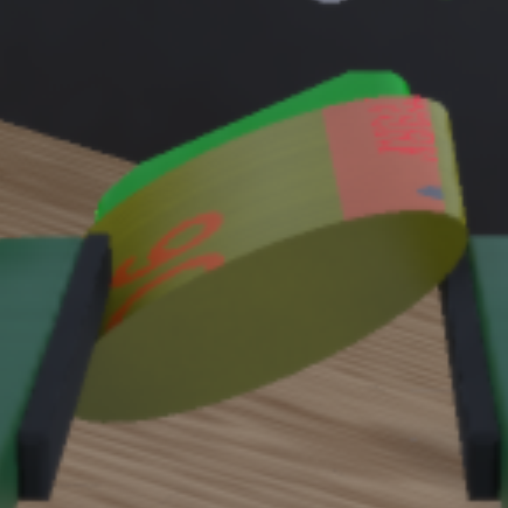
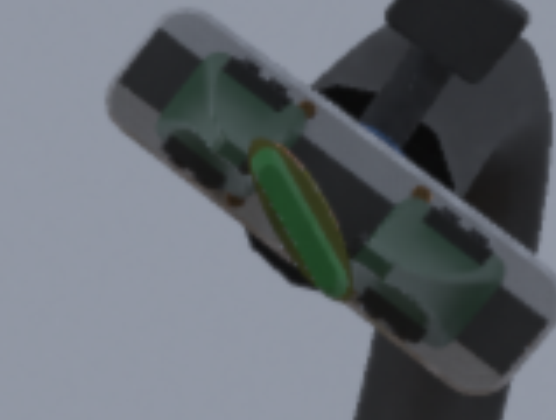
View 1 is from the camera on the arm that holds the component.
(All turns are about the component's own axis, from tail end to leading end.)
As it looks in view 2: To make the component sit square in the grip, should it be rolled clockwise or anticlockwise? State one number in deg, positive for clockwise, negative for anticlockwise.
-24
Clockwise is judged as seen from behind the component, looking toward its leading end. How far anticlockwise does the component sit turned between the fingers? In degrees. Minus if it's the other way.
24
